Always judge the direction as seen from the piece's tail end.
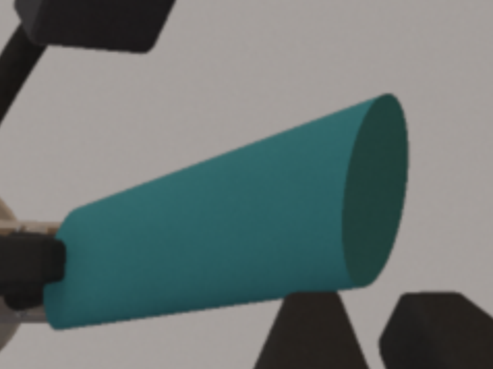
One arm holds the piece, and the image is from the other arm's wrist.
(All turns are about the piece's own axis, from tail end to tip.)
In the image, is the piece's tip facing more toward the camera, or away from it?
toward
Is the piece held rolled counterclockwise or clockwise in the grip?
counterclockwise
